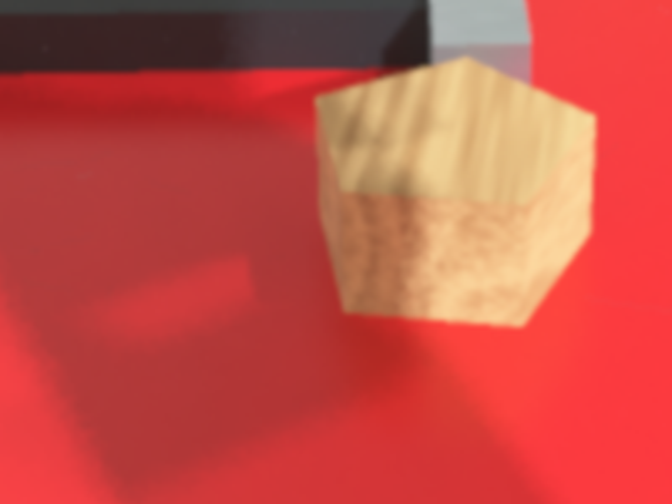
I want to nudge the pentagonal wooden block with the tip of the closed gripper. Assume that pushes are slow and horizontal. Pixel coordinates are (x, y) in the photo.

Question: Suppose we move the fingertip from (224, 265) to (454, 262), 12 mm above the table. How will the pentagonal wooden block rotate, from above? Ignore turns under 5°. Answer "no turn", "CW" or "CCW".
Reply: CCW
